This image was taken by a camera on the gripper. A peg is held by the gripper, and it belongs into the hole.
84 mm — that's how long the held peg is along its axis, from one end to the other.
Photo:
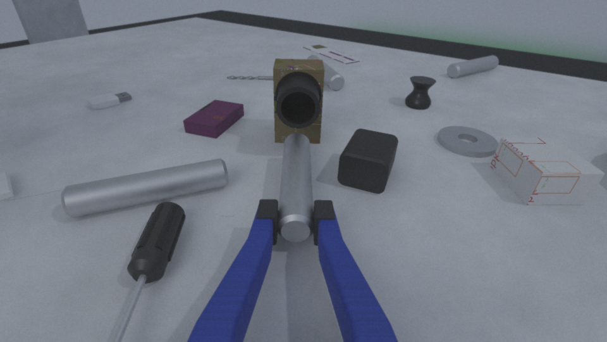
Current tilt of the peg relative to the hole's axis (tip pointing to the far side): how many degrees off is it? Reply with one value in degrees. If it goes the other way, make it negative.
0
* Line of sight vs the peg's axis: 29°
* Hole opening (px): [298, 108]
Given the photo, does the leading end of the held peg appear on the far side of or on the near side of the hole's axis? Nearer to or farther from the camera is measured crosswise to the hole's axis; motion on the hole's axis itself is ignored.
Far side
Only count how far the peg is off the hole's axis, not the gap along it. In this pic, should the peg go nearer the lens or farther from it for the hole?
Nearer
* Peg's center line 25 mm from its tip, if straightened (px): [296, 163]
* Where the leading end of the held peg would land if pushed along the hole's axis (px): [297, 142]
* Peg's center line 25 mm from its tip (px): [296, 163]
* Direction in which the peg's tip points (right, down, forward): [-0.01, -0.55, 0.83]
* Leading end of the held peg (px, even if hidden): [297, 143]
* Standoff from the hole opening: 1 mm
